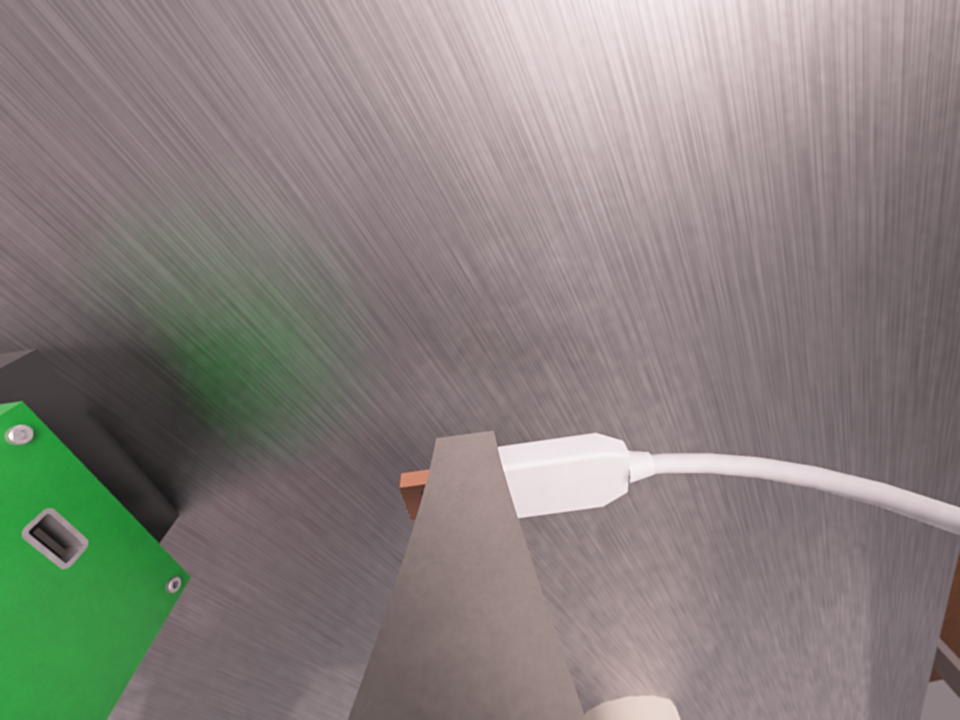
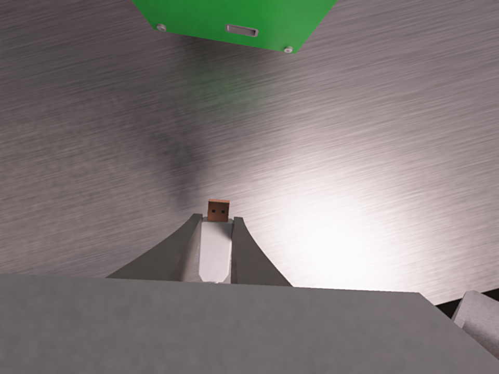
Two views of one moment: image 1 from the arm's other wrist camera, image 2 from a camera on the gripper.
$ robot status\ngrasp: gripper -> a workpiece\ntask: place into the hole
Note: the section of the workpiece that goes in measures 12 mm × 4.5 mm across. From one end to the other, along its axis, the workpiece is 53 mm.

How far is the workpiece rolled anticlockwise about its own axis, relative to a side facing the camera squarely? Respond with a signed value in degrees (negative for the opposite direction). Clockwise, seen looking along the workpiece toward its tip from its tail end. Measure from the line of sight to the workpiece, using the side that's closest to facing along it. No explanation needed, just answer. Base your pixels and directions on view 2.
+2
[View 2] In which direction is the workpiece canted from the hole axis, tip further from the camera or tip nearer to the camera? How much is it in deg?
0°
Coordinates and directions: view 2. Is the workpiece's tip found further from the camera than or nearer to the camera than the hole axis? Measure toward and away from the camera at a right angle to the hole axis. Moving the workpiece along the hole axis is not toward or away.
Further
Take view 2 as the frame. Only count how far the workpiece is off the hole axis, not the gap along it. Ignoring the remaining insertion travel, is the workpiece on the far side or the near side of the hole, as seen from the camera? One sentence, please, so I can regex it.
It is on the far side.
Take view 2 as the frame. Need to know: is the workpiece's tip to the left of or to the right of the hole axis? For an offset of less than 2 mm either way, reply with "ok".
Left
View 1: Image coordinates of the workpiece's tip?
(405, 497)
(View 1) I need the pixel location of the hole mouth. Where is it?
(57, 538)
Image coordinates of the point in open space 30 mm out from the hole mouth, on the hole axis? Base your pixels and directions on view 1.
(178, 523)
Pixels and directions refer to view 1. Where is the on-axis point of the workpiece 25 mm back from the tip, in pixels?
(508, 483)
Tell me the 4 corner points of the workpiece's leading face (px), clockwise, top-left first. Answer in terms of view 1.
(400, 473), (412, 505), (410, 520), (398, 488)
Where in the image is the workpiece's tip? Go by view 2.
(219, 200)
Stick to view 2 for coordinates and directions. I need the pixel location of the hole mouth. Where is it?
(241, 30)
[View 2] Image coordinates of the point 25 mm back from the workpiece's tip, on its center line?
(216, 239)
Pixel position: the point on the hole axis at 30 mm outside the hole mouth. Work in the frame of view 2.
(235, 100)
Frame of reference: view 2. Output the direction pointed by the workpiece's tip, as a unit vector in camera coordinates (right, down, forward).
[0.11, -0.96, -0.26]
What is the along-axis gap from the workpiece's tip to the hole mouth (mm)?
84
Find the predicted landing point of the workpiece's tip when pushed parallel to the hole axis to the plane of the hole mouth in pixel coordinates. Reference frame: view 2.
(233, 31)
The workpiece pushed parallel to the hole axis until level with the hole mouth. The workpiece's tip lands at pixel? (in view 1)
(74, 540)
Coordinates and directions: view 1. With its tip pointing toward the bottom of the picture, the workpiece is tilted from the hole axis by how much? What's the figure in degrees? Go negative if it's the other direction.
0
